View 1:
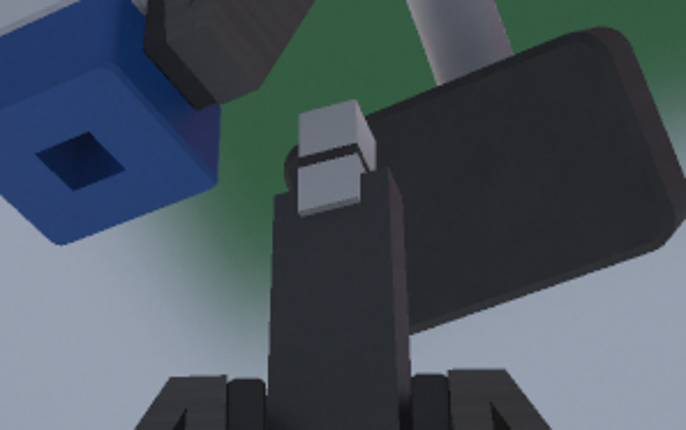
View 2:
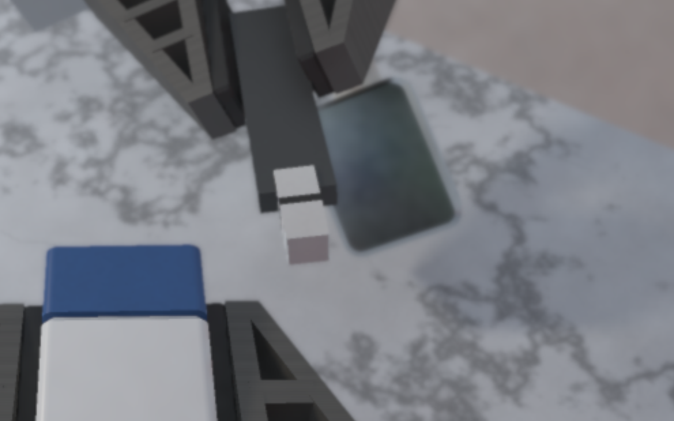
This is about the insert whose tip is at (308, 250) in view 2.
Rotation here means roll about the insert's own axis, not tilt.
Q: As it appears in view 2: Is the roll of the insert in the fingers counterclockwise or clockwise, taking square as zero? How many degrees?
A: Clockwise, 18°
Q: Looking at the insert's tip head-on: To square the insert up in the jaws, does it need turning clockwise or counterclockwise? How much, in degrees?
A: Counterclockwise, 18°
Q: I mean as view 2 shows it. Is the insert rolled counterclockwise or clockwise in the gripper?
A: Clockwise
